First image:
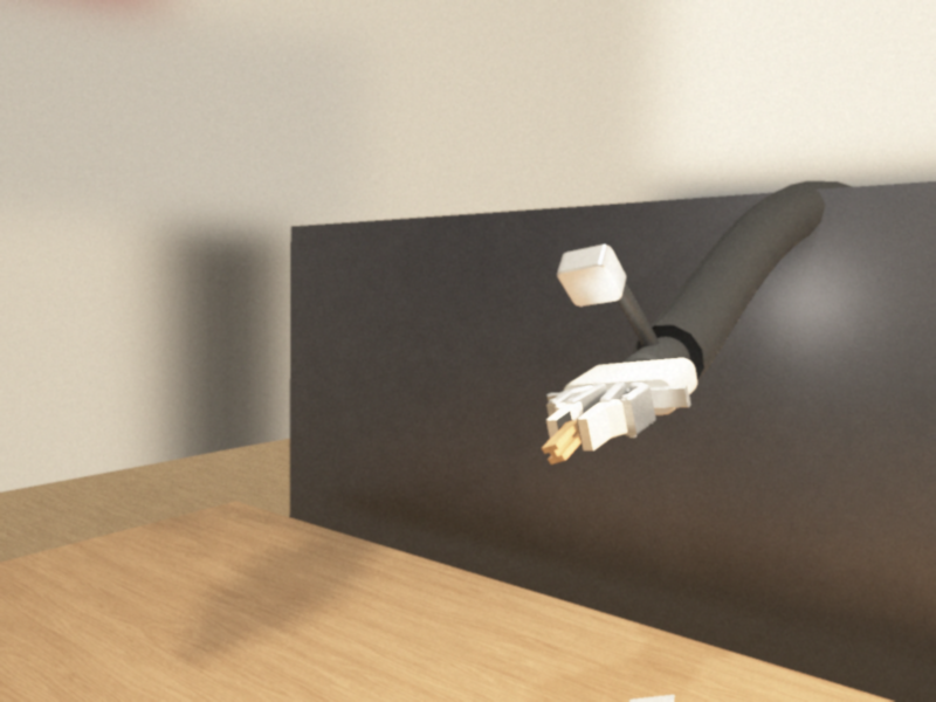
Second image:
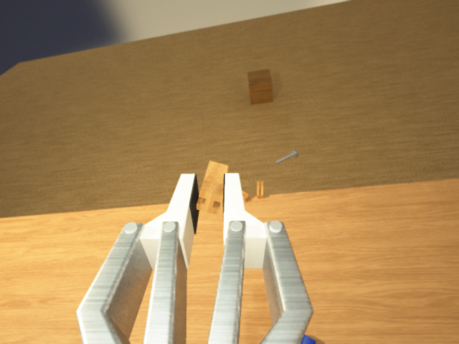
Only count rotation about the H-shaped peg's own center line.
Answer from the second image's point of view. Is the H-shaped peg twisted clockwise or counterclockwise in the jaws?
Clockwise
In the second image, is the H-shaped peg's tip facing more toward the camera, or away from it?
Away
